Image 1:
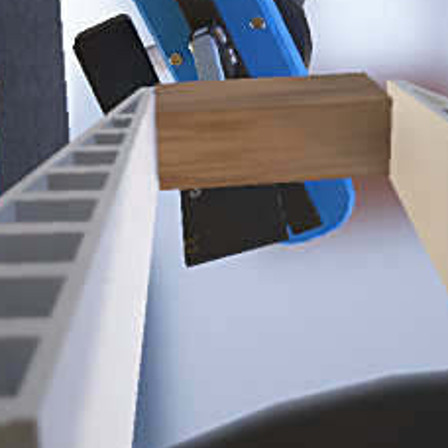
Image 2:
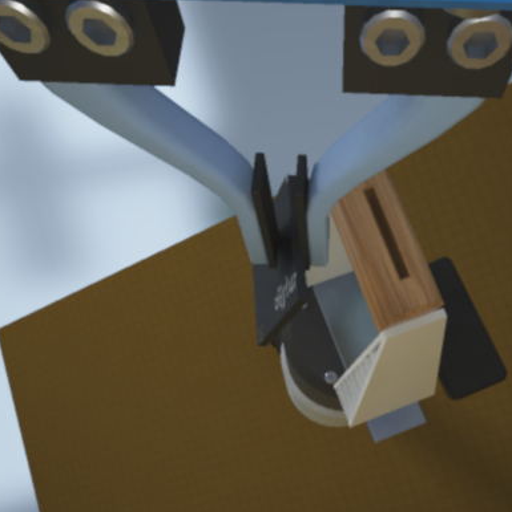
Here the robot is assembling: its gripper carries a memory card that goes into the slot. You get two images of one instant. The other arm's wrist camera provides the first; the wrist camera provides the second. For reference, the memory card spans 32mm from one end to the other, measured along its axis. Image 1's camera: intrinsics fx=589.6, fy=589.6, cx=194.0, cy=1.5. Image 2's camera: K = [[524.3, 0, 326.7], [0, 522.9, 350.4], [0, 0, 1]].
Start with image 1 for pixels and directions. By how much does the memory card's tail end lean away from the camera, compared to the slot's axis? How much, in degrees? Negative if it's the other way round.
-16

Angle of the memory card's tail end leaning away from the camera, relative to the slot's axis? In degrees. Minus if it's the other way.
-16

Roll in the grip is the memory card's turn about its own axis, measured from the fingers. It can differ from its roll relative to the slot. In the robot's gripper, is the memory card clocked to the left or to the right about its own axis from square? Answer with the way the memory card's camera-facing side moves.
Right

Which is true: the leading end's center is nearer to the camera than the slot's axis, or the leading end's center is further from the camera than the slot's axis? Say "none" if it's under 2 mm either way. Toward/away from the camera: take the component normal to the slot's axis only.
Further

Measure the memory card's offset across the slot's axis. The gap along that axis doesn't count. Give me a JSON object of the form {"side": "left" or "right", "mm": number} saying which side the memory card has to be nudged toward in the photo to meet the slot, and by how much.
{"side": "right", "mm": 14.2}

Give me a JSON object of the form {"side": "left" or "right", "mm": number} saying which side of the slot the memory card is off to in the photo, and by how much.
{"side": "left", "mm": 14.2}

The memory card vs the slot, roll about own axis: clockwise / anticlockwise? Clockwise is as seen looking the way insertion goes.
Clockwise
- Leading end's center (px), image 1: (237, 251)
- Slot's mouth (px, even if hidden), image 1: (263, 107)
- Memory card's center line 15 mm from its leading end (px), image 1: (229, 199)
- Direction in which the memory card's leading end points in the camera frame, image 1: [0.07, 0.48, -0.87]
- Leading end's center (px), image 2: (258, 296)
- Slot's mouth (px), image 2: (387, 232)
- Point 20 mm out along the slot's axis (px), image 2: (404, 197)
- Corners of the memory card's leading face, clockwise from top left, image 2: (251, 247), (259, 248), (266, 346), (257, 346)
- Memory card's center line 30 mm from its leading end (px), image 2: (294, 240)
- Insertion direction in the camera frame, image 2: [-0.07, 0.14, 0.99]
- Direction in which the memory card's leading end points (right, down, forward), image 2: [-0.33, 0.24, 0.91]
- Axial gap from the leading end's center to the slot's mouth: 4.0 mm
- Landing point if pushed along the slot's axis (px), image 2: (259, 300)
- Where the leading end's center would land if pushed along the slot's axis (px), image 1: (239, 263)
